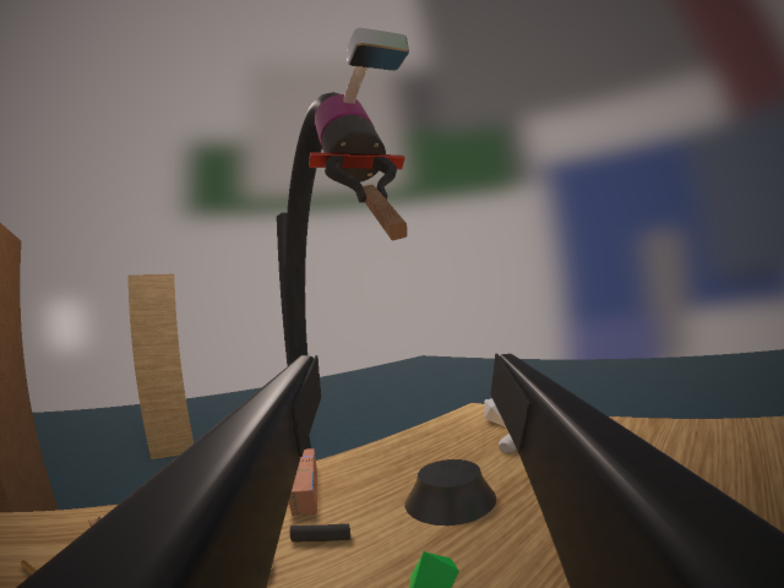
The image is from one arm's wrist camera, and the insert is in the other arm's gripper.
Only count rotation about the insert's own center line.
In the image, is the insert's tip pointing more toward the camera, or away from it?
Toward

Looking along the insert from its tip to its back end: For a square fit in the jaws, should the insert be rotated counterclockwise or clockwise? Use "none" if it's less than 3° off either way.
Clockwise

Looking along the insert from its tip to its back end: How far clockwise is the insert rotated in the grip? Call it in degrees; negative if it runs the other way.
-13.2

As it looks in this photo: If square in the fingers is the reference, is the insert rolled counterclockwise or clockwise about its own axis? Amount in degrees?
Counterclockwise, 13.2°

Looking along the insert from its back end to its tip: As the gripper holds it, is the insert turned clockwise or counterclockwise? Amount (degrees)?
Clockwise, 13.2°
